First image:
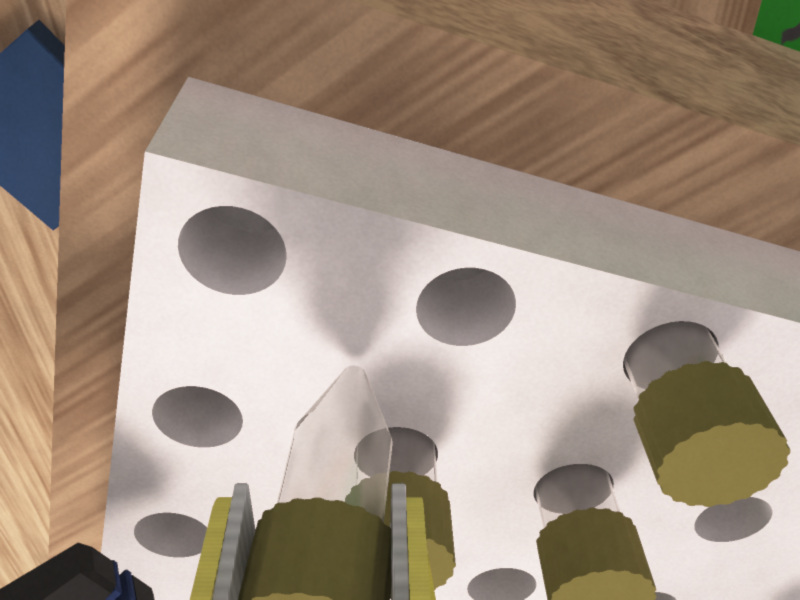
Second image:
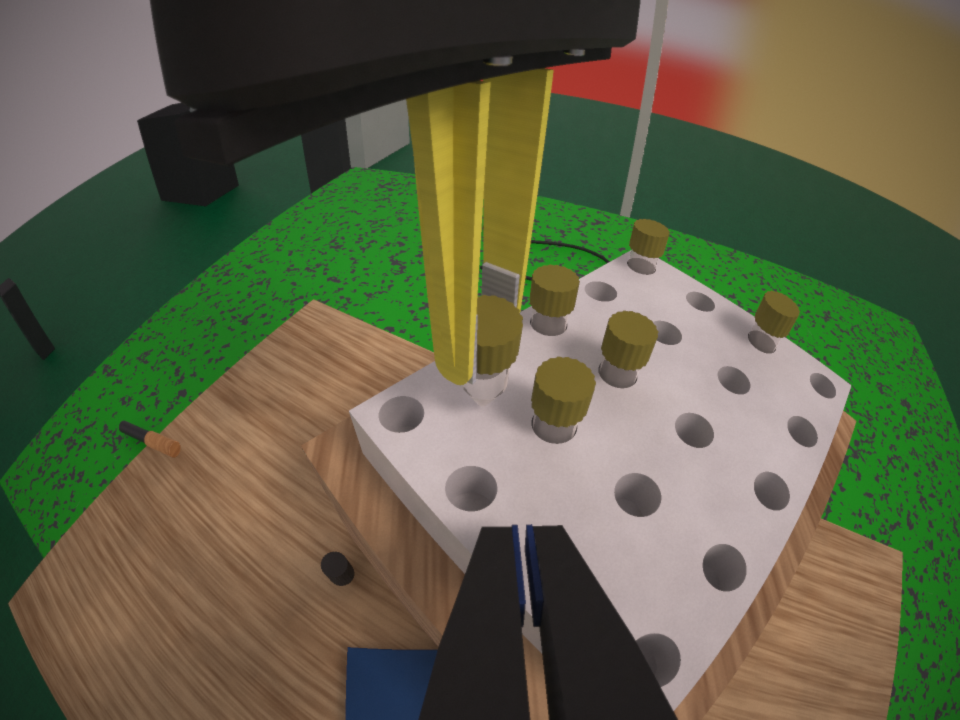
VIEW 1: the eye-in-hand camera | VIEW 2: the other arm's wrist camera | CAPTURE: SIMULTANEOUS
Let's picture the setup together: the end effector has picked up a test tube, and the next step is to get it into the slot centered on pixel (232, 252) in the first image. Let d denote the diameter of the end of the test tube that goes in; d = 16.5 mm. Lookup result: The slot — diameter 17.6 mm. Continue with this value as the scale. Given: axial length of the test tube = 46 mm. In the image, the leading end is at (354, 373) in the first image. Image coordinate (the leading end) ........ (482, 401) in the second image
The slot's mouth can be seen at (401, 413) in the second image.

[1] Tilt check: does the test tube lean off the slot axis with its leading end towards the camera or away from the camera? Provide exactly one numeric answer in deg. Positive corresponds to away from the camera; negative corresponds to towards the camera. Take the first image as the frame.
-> -6
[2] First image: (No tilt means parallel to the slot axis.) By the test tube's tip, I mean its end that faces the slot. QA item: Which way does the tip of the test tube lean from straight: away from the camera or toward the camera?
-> The tip leans 6° toward the camera.
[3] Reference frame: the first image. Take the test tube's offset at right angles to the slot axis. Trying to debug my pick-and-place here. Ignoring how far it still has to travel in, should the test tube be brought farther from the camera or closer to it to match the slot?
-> Closer
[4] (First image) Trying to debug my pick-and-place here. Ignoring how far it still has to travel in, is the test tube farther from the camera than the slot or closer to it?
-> Farther
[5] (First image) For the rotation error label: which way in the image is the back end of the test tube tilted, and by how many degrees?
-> Left, 5°
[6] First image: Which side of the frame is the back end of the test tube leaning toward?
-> Left
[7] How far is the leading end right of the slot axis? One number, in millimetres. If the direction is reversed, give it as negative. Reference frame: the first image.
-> +24
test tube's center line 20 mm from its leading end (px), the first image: (338, 465)
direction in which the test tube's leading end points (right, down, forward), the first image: [0.08, -0.67, 0.74]
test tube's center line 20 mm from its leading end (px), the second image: (484, 371)
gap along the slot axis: 4 mm
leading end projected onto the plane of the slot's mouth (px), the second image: (482, 407)
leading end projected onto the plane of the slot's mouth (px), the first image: (355, 360)
